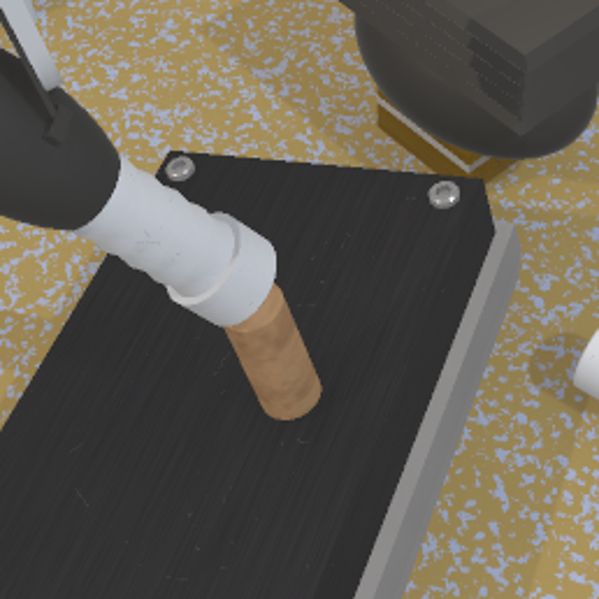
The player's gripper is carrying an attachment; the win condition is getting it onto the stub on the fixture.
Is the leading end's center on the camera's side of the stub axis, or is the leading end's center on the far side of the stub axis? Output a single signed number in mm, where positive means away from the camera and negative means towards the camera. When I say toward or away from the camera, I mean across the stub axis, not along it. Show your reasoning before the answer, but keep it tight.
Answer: Leading end at (240, 281), stub at (246, 297)
Gap along the axis ≈ 3.2 mm
Pushed straight on, it lands at (246, 295)
Its miss has a component of 1.7 px away from the camera
Scale that way ≈ 4.79 px/mm
Offset = 1.7 / 4.79 = 0.4 mm
Answer: 0.4
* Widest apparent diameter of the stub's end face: 42 px
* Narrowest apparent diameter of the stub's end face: 30 px
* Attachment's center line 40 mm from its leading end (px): (32, 154)
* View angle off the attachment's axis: 51°
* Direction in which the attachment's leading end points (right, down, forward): [0.63, 0.42, 0.65]
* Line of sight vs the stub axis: 45°
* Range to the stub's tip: 19.8 cm
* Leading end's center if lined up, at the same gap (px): (240, 283)
